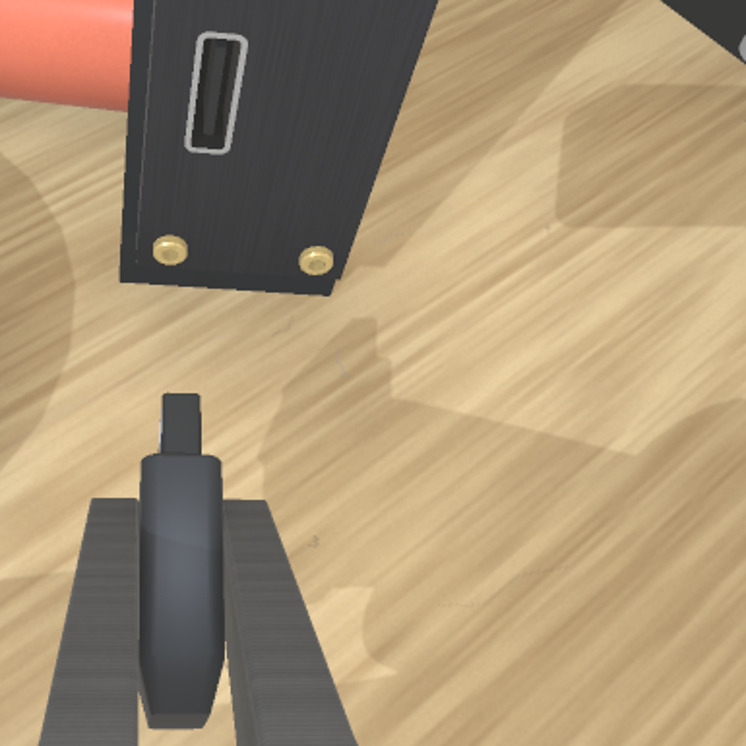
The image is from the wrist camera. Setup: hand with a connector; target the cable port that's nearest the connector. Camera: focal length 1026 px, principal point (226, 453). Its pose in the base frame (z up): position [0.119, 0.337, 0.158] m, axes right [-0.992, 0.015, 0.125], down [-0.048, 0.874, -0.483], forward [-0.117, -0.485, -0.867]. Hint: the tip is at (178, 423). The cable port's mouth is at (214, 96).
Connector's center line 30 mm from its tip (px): (178, 647)
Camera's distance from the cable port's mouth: 15.4 cm
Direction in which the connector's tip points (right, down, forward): [-0.02, -0.93, 0.37]
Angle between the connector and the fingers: 43.7 deg
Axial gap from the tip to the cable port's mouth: 45 mm
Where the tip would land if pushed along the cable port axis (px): (180, 174)
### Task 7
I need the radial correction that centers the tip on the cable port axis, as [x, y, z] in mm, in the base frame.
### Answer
[-3.5, 0.0, 15.7]
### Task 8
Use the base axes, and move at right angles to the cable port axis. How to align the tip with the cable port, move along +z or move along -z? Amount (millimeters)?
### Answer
+z, 16 mm
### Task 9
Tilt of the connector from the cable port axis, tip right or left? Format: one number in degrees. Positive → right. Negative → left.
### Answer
-0.3
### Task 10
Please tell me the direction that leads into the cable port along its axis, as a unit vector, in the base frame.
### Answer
[0.00, -1.00, 0.00]
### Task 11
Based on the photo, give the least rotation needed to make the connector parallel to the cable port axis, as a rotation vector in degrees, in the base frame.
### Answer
[7, 0, -1]
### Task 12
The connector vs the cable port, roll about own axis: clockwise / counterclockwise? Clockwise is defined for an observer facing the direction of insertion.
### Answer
Counterclockwise
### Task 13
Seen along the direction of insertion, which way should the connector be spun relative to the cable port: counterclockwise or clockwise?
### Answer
It should be spun clockwise.
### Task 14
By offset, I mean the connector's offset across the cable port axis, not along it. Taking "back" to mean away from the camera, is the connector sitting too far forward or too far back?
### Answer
too far back
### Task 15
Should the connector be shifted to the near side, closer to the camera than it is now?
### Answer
Yes
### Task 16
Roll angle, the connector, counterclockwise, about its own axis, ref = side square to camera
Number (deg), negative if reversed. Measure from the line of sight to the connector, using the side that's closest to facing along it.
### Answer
-2.6
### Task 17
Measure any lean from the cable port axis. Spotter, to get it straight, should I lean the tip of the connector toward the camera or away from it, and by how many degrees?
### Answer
Away from the camera, 7.5°
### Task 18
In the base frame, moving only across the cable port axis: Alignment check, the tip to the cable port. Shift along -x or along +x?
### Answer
-x
